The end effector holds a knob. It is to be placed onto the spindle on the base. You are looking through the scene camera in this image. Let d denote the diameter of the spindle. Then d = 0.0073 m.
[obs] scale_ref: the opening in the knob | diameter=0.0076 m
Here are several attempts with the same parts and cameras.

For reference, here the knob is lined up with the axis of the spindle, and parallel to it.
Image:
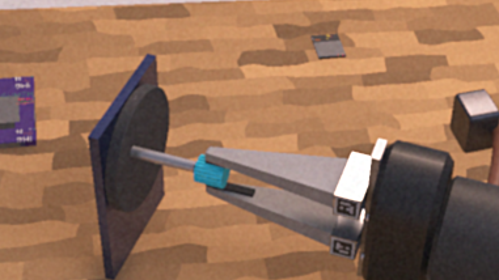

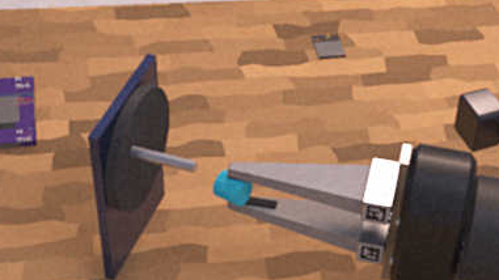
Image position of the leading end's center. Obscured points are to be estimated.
[221, 182]

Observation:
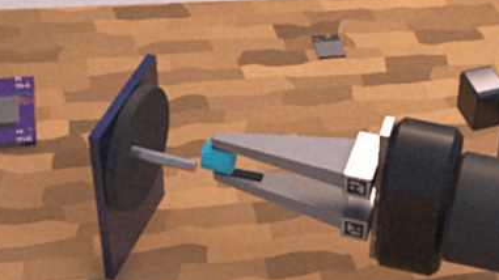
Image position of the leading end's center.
[205, 154]

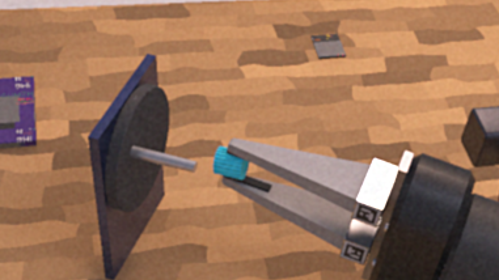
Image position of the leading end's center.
[217, 159]

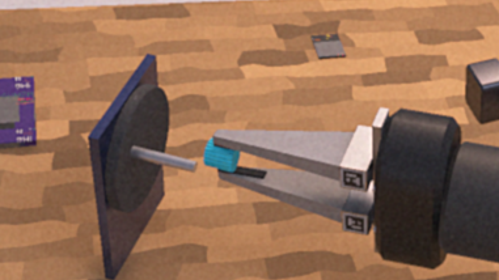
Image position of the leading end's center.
[208, 151]

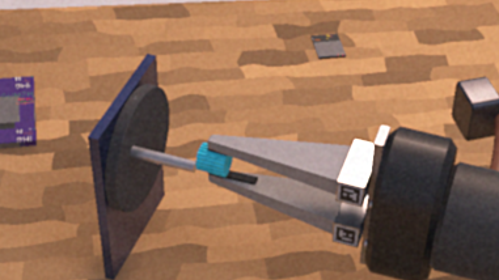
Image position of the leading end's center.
[200, 156]

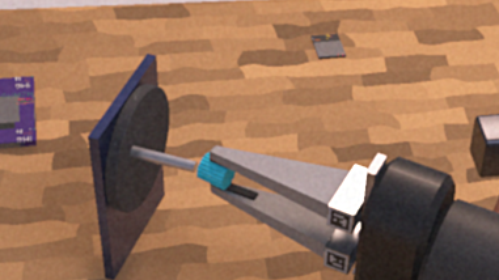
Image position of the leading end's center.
[204, 165]

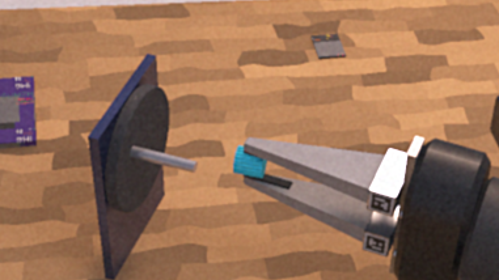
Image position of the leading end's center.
[236, 159]
